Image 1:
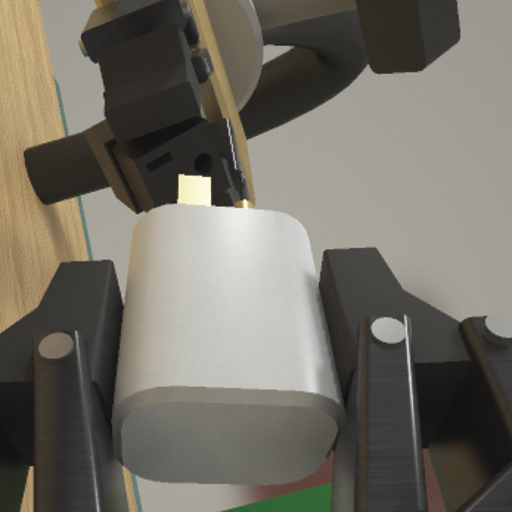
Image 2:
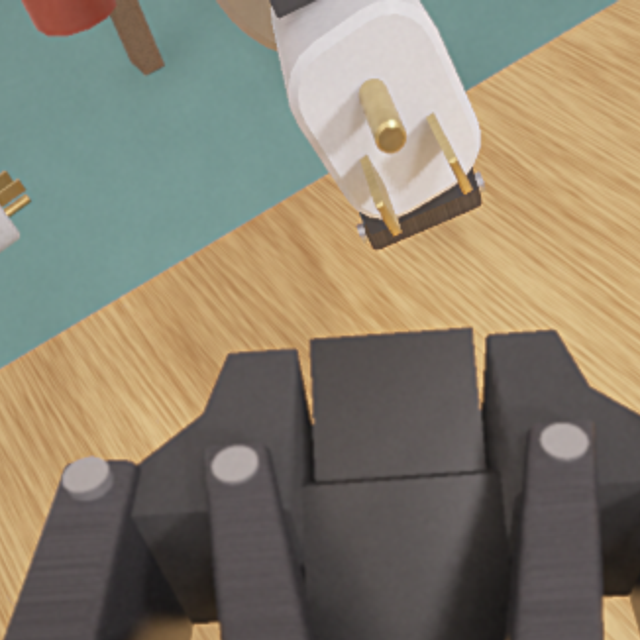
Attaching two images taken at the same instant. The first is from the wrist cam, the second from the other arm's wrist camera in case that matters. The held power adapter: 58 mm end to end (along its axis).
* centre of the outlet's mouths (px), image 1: (185, 174)
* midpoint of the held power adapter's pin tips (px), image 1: (215, 206)
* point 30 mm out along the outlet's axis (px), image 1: (243, 206)
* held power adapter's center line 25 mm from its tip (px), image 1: (219, 288)
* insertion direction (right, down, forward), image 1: [-0.47, -0.46, 0.75]
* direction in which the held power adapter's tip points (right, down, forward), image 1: [-0.03, -0.76, 0.65]
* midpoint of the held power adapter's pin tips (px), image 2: (409, 172)
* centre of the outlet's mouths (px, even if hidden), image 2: (392, 362)
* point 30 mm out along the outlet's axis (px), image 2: (378, 158)
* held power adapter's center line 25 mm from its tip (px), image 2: (381, 103)
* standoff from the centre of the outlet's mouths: 32 mm
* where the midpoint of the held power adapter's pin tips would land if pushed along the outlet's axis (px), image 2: (425, 375)
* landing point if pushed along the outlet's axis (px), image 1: (157, 171)

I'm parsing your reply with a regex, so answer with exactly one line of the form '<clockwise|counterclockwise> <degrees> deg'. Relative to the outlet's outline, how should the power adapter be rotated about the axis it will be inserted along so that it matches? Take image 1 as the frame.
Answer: counterclockwise 23 deg

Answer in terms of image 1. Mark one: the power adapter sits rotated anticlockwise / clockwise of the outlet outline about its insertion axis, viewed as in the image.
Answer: clockwise

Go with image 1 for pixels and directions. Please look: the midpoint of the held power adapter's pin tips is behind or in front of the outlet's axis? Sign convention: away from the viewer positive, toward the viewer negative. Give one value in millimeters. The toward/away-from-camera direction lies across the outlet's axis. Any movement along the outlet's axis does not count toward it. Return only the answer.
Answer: -7

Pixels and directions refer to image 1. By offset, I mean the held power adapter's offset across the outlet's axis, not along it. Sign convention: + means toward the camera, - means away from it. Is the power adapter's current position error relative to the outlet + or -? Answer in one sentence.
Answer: The error is +.

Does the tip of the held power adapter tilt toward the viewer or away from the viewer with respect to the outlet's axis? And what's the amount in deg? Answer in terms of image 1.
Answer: 12 degrees away

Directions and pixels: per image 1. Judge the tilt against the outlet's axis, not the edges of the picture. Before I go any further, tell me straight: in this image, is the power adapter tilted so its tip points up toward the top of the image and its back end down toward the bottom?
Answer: Yes

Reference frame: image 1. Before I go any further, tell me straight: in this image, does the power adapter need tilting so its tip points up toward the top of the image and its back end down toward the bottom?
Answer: No
